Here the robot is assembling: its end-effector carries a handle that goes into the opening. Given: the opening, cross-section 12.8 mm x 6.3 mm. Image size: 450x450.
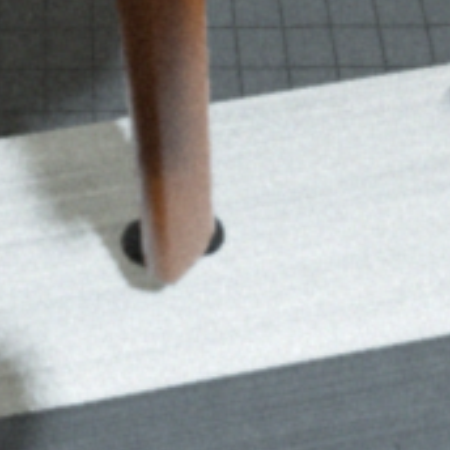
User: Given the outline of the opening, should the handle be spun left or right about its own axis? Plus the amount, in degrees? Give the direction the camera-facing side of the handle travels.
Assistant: 37° left
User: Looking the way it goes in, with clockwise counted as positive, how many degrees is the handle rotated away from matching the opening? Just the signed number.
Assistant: -37
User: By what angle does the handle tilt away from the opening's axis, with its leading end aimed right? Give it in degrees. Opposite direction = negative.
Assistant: 7
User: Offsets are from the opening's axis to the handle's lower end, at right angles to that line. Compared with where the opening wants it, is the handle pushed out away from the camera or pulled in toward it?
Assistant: Pulled in
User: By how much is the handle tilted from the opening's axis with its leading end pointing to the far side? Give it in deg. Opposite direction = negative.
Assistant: -10
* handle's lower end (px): x=181, y=266
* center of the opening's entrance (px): x=173, y=237
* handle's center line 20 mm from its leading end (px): x=173, y=153
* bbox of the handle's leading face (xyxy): [160, 247, 202, 286]
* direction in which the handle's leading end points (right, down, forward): [0.11, 0.74, 0.66]
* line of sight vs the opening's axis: 25°
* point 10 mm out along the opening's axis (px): x=178, y=200
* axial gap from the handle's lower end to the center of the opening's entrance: 6.7 mm
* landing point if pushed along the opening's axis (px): x=177, y=289
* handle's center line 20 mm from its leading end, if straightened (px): x=194, y=185
